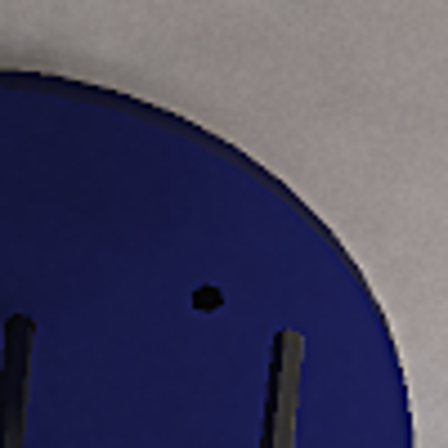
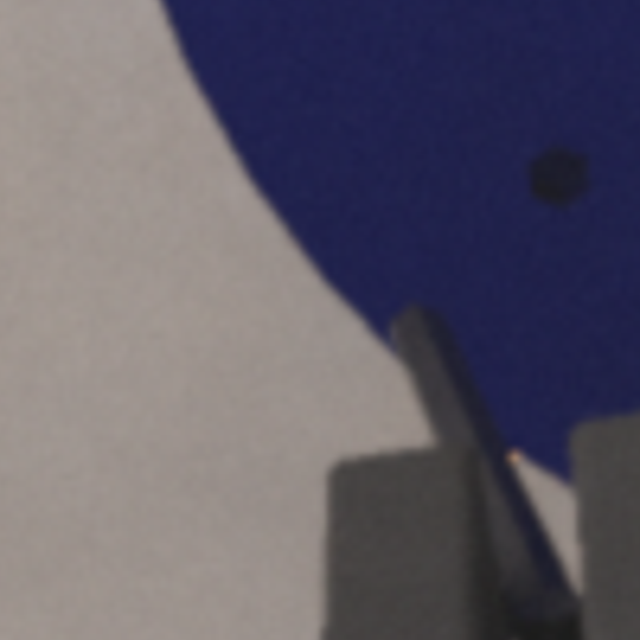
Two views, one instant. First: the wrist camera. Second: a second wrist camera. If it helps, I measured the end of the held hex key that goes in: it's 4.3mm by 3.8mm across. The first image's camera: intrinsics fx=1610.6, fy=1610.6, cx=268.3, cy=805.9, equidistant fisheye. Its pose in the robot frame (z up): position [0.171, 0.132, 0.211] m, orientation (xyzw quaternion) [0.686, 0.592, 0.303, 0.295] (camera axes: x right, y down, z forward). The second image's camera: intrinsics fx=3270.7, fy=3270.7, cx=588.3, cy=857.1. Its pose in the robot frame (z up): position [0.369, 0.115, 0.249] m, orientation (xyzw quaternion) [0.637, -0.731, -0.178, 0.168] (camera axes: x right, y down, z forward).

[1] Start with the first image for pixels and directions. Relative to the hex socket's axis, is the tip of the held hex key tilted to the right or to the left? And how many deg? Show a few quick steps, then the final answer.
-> Tip at (288, 339)
10 mm back along its center line: (283, 385)
If it were straight, that would be at (293, 380)
The difference has a component of 11.2 px to the left
At about 7.63 px/mm, that's 11.2 / 7.63 = 1.5 mm
Its back end leans asin(1.5 / 10) = 9° that way, so its tip points to the right
Answer: 9° right
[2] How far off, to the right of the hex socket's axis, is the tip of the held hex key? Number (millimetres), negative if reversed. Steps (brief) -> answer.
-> Tip at (288, 339), hex socket at (207, 298)
Gap along the axis ≈ 19.6 mm
Pushed straight in, it lands at (277, 266)
Its miss has a component of 73.5 px to the right
Scale that way ≈ 6.85 px/mm
Offset = 73.5 / 6.85 = 10.7 mm
Answer: 10.7
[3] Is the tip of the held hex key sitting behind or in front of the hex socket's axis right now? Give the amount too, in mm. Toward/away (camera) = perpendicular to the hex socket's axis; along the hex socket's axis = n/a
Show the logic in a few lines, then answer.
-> The first image: tip at (288, 339), hex socket at (207, 298)
The second image: tip at (418, 330), hex socket at (560, 177)
Let g be the gap along the axis, d the offset away from the first image's camera, and s the offset to the right in the first image
s ≈ 10.7 mm
In the first image it looks 6.3 mm out along the axis: 0.53 g + 0.85 d - 0.04 s = 6.3
In the second image it looks 10.3 mm out along the axis: 0.28 g - 0.96 d + 0.06 s = 10.3
Solving: g = 19.6 mm, d = -4.3 mm
Answer: 4.3 mm in front
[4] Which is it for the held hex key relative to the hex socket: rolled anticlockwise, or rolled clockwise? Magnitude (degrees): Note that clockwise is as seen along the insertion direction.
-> 1° anticlockwise
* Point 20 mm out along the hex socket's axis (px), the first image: (212, 374)
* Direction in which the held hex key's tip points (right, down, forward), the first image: [0.08, -0.81, 0.58]
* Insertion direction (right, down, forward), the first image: [-0.07, -0.76, 0.64]
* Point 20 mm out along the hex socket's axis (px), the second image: (563, 259)
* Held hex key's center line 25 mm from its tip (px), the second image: (462, 427)
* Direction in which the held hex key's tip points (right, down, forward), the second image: [-0.16, -0.39, 0.91]
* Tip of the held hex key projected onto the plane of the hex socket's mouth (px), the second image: (425, 245)
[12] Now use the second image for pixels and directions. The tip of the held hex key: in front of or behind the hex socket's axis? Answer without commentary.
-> Behind
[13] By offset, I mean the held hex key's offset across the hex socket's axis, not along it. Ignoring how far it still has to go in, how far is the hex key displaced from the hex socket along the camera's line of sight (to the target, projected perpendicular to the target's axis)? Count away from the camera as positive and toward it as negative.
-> +5.7 mm
